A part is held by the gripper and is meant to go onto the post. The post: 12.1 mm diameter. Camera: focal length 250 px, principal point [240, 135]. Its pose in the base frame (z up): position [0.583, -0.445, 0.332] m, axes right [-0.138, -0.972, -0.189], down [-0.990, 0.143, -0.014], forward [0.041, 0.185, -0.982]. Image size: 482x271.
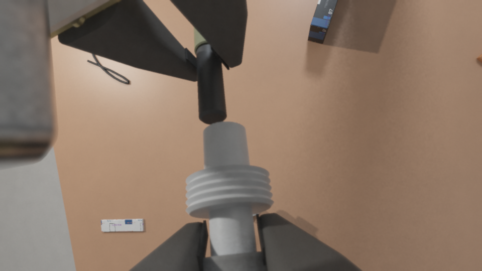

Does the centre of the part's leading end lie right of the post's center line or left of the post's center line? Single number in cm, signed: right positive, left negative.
0.44
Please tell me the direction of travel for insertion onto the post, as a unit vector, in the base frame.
[0.92, 0.06, -0.40]
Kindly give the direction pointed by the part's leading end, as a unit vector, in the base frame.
[0.91, 0.05, -0.41]
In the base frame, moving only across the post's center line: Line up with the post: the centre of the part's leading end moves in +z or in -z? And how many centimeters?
+z, 0.08 cm
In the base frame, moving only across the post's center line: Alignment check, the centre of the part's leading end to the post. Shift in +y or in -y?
+y
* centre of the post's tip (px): [213, 119]
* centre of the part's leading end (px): [224, 131]
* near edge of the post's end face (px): [212, 113]
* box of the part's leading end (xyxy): [203, 121, 245, 141]
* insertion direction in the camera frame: [-0.11, -0.89, 0.44]
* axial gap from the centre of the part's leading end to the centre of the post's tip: 0.67 cm
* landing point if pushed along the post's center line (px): [223, 118]
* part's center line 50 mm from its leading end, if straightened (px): [236, 267]
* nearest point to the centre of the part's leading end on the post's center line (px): [214, 133]
